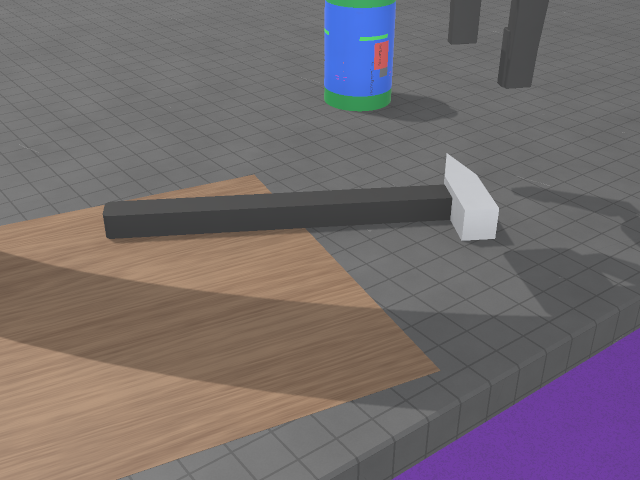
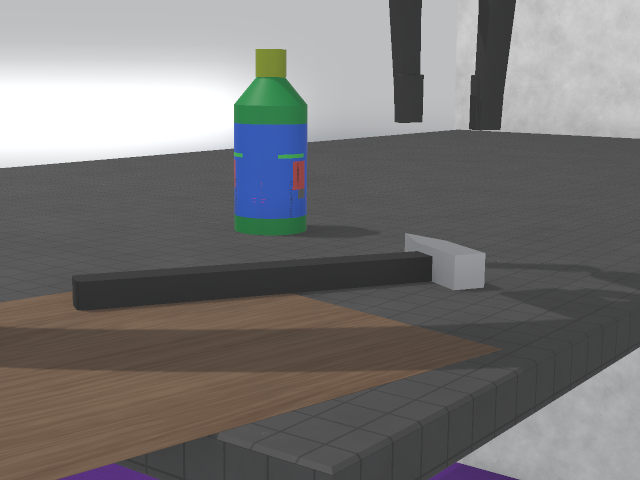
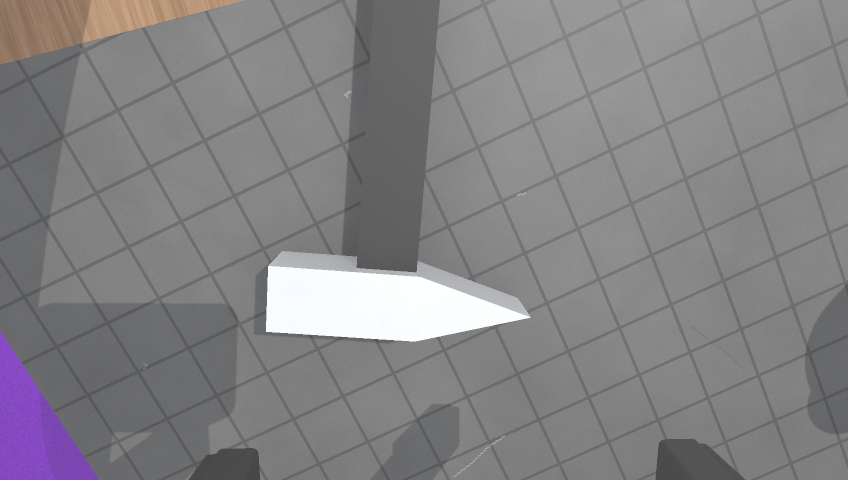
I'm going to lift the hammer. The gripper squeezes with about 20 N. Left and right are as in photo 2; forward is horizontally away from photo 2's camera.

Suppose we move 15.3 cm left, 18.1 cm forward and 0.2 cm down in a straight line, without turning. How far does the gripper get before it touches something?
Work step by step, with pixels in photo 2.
Path of the gripper's tip: (444, 125) to (251, 115)
Height above the table: 10.8 cm to 10.5 cm
After 14.2 cm, a finger hits the bottle at (287, 105).
Answer: About 14.2 cm
